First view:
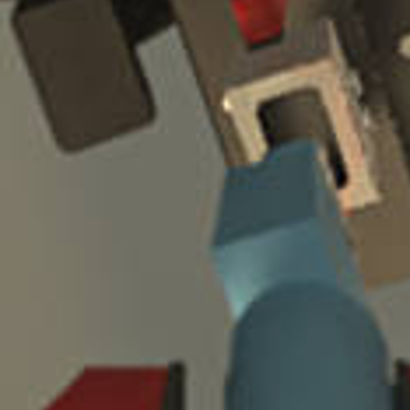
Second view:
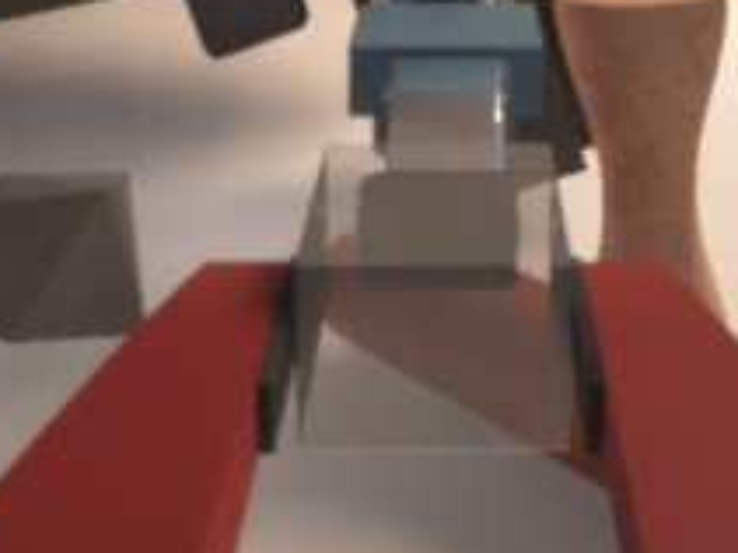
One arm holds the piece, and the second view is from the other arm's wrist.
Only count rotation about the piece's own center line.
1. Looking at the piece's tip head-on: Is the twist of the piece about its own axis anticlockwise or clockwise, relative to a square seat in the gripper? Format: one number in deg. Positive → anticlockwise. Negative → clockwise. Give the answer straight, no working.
-18

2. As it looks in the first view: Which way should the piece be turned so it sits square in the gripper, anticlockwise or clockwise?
clockwise

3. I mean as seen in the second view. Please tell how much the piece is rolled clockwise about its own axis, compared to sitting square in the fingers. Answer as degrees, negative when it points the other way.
18

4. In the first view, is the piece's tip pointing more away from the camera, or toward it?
away

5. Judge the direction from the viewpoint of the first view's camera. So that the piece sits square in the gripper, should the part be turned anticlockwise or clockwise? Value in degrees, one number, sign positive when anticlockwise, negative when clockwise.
-18
